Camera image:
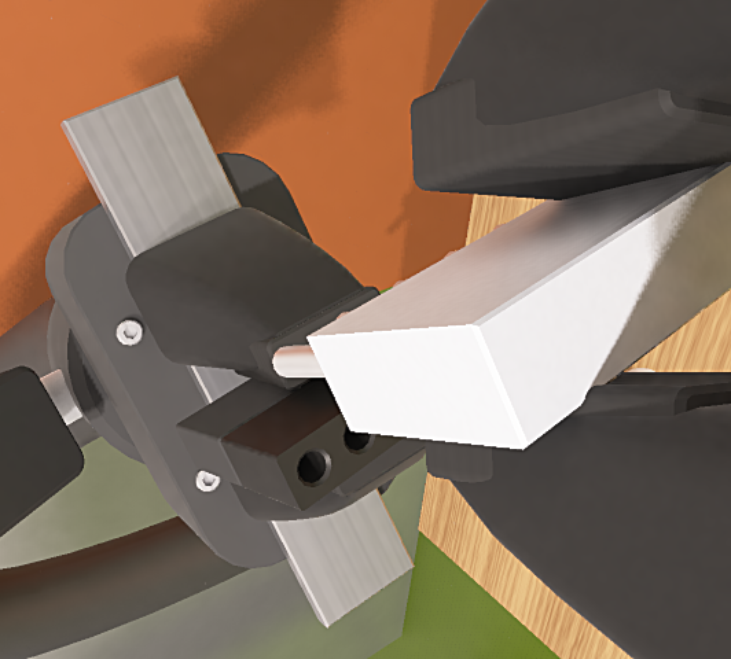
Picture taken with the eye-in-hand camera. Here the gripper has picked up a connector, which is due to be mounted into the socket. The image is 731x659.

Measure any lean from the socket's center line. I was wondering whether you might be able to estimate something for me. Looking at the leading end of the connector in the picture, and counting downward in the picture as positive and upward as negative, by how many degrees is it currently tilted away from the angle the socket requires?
+4.2°

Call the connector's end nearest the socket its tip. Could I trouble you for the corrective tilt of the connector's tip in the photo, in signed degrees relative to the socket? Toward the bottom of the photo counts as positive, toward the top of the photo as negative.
-4.2°

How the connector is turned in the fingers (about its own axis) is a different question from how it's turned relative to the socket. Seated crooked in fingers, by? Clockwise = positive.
-25.1°

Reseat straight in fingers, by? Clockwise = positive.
+25.1°

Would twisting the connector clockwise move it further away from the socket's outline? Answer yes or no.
Yes

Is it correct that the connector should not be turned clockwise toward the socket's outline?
Yes

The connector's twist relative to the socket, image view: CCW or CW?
CW

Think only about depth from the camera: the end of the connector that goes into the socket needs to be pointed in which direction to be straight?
Toward the camera

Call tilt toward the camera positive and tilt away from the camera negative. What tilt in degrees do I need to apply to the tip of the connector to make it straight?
+3.2°

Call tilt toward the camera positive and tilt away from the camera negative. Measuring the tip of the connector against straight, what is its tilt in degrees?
-3.2°

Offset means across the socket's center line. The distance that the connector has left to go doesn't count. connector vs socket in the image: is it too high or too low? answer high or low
high

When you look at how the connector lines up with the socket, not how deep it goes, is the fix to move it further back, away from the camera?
Yes

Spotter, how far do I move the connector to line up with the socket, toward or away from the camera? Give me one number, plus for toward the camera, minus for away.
-17.6 mm
